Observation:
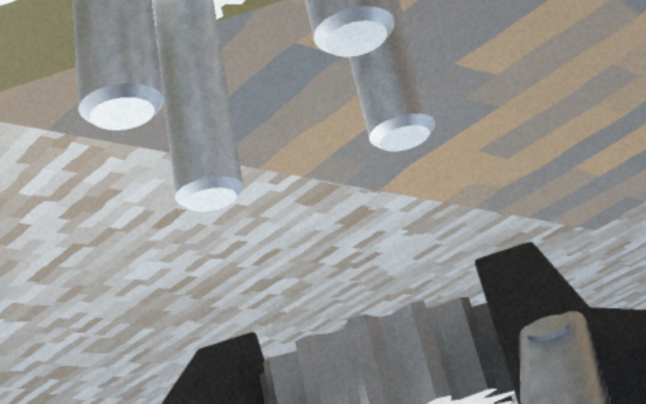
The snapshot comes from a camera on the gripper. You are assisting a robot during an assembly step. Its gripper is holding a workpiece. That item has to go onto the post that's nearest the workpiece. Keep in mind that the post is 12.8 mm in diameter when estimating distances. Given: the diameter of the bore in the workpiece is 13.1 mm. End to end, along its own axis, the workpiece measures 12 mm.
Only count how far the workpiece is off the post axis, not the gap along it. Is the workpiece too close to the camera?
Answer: No.
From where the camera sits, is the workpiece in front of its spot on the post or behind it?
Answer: behind
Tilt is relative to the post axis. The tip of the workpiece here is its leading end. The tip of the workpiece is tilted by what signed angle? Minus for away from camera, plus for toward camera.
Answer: +2°
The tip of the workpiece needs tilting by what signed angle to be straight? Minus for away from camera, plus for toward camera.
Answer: -2°
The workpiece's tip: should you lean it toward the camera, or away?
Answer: away
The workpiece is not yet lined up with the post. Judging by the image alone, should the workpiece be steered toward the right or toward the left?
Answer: Toward the right
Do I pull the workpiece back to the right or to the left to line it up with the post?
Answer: right
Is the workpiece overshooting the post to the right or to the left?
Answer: left
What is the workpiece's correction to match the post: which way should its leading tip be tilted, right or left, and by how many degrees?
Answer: Right, 2 degrees
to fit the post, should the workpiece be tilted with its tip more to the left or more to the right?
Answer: right
